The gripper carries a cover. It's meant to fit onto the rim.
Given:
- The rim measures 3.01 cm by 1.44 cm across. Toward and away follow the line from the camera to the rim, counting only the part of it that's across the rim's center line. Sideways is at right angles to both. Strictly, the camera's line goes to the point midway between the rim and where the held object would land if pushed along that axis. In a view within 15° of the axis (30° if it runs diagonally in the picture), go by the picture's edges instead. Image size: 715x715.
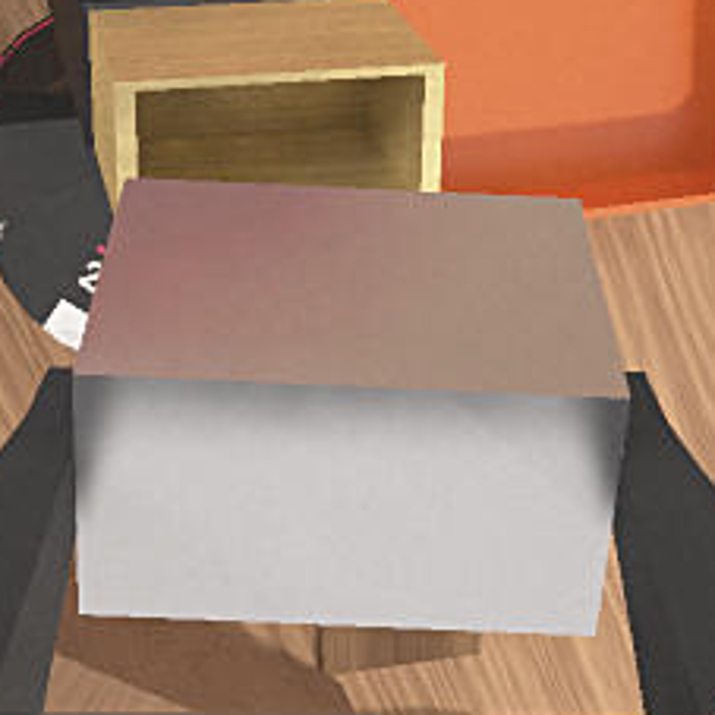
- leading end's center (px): (346, 294)
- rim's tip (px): (282, 148)
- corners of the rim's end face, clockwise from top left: (113, 82), (445, 63), (438, 209), (119, 233)
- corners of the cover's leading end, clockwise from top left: (125, 175), (579, 196), (553, 405), (127, 386)
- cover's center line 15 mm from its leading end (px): (345, 398)
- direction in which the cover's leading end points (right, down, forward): [0.01, -0.47, 0.88]
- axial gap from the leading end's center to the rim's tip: 25.0 mm
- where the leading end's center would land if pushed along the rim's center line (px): (283, 177)
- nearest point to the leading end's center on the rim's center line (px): (346, 262)
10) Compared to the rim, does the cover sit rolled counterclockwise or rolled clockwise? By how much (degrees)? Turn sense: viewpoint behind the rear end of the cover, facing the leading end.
1° clockwise
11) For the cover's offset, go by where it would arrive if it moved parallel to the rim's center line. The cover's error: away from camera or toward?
Away from the camera.
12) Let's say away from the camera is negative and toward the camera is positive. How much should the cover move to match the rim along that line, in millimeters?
+2.6 mm
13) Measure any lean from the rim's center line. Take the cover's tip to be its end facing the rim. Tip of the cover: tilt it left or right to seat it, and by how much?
Left by 14°
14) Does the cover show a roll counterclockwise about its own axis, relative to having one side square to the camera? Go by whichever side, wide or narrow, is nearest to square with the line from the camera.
no
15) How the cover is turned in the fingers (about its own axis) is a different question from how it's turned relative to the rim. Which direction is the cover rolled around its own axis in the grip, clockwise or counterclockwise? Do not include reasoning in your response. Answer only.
clockwise
